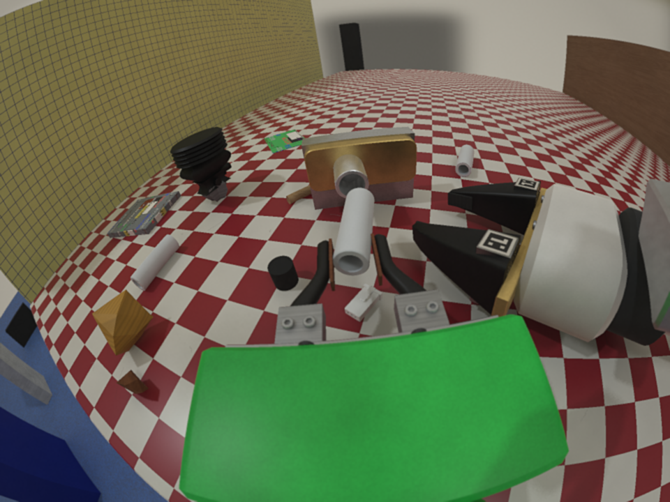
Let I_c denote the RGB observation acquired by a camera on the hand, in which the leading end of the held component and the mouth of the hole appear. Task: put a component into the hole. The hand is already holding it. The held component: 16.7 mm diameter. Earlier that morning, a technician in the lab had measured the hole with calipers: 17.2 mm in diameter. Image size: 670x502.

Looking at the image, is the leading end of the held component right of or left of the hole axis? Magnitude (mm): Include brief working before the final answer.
Tip at (360, 200), hole at (352, 185)
Gap along the axis ≈ 18.7 mm
Pushed straight in, it lands at (356, 184)
Its miss has a component of 4.4 px right
Scale that way ≈ 1.54 px/mm
Offset = 4.4 / 1.54 = 2.9 mm
Answer: right, 2.9 mm

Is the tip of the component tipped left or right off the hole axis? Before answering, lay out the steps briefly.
Tip at (360, 200)
50 mm back along its center line: (351, 260)
If it were straight, that would be at (373, 260)
The difference has a component of 22.4 px left
At about 2.24 px/mm, that's 22.4 / 2.24 = 10.0 mm
Its rear end leans asin(10.0 / 50) = 12° that way, so its tip points right
Answer: right

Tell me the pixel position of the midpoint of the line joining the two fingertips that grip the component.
(351, 240)

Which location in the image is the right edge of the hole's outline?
(365, 182)

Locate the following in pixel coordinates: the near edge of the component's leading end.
(357, 188)

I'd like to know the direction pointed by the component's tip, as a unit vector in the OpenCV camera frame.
[0.15, -0.69, 0.71]

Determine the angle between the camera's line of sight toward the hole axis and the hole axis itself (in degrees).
30°

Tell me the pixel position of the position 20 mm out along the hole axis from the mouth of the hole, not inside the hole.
(355, 201)

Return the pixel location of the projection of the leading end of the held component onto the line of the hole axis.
(355, 200)
